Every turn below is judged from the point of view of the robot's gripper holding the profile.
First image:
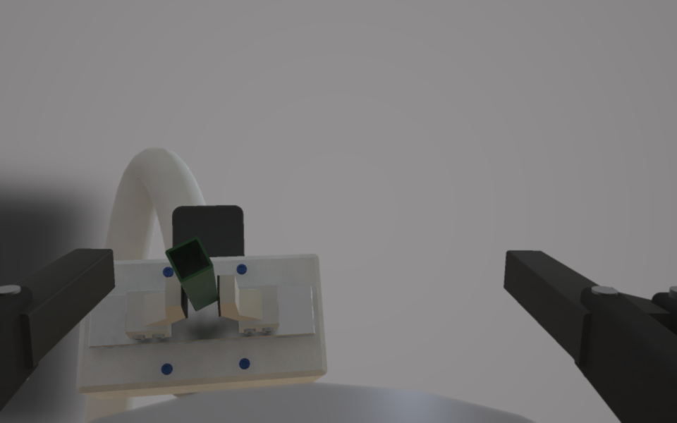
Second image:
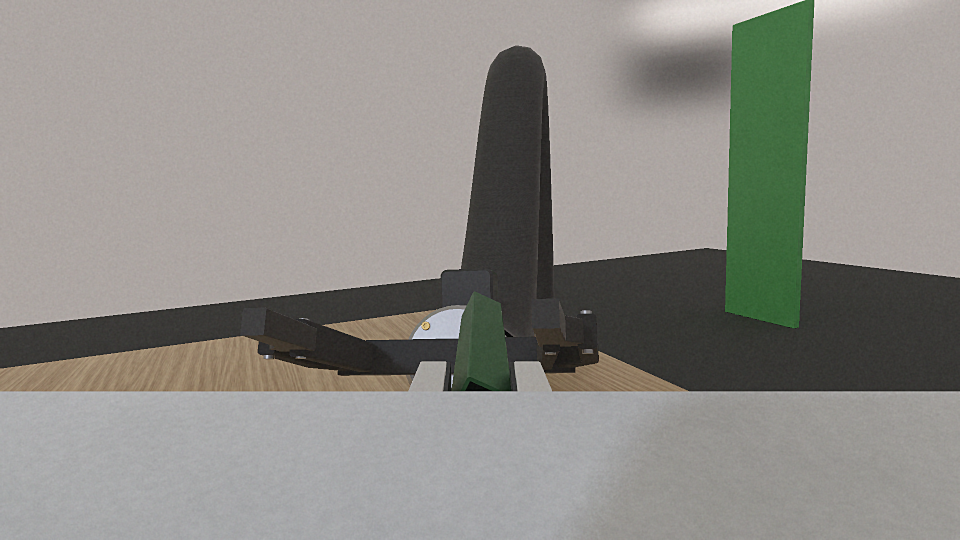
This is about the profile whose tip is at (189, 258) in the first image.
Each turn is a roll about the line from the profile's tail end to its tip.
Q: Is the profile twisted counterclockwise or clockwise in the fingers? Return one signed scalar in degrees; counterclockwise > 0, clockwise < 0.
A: -25
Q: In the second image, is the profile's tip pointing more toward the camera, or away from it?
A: Away
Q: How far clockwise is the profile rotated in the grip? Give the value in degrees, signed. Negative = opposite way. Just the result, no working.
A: 25
